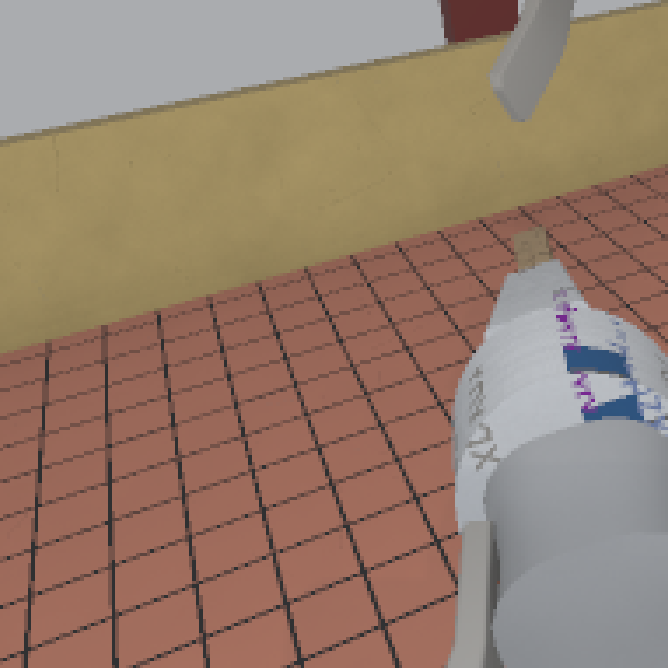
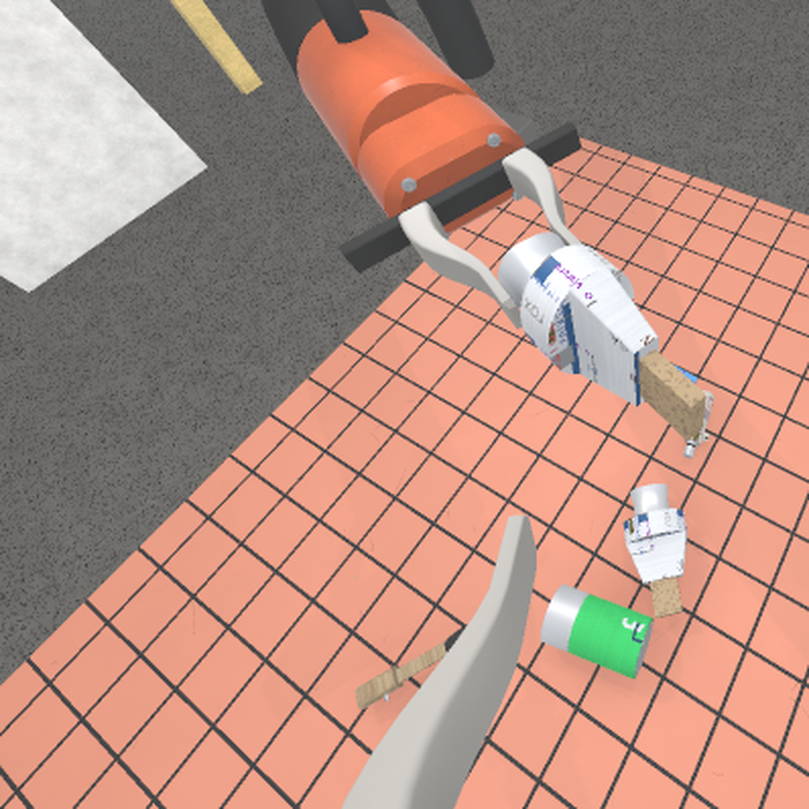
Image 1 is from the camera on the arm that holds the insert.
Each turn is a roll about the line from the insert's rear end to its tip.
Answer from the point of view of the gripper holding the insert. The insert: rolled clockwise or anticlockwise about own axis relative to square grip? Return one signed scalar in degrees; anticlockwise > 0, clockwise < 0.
11
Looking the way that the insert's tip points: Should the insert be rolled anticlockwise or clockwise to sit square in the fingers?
Clockwise
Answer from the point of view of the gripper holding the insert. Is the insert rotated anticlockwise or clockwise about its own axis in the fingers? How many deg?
11 deg anticlockwise
